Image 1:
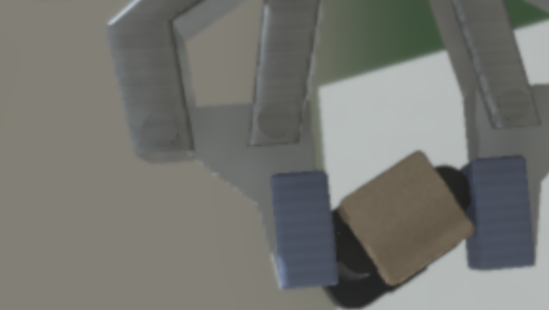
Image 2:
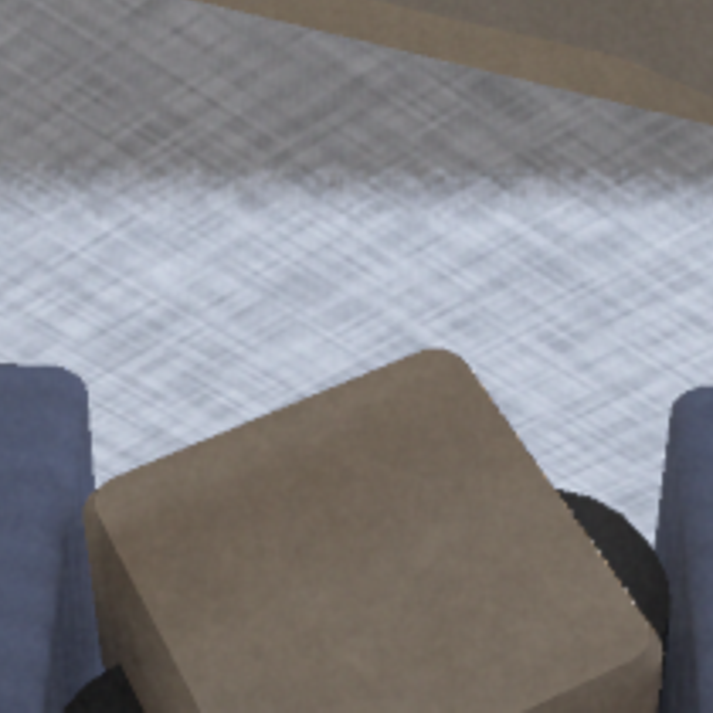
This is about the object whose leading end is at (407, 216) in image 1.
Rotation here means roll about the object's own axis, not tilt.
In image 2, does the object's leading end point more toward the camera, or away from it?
toward
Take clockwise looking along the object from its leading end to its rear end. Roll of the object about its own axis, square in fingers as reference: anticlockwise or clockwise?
anticlockwise
